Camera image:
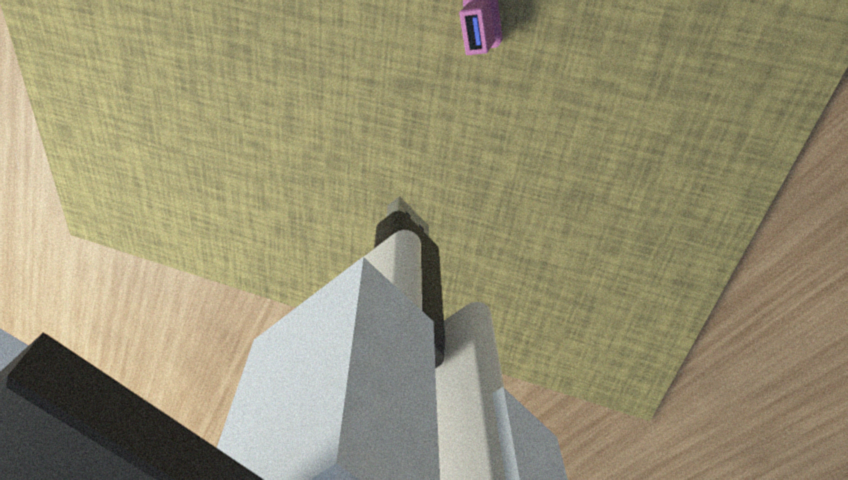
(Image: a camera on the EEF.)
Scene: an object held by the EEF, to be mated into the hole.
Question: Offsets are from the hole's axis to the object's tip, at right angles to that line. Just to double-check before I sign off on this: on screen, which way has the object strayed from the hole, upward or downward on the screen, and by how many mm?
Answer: Downward, 22 mm
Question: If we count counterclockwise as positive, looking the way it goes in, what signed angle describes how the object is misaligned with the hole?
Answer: 30°
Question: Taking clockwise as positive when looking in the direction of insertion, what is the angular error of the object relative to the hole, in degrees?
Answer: -30°
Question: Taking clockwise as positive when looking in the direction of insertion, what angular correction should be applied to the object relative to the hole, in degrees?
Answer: 30°
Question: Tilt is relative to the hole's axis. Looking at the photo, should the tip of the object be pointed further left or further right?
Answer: It should be pointed further right.
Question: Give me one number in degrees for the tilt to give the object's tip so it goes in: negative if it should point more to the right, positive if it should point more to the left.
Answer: -18°
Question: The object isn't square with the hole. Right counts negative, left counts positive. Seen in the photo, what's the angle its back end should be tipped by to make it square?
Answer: 18°
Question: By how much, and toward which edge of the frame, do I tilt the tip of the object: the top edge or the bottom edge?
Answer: 5° toward the top edge
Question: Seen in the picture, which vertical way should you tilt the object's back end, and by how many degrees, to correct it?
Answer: Down, 5°
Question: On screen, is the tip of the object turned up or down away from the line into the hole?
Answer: down
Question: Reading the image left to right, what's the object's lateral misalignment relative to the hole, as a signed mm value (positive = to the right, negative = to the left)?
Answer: +5 mm
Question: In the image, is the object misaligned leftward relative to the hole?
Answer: No
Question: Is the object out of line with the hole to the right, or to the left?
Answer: right
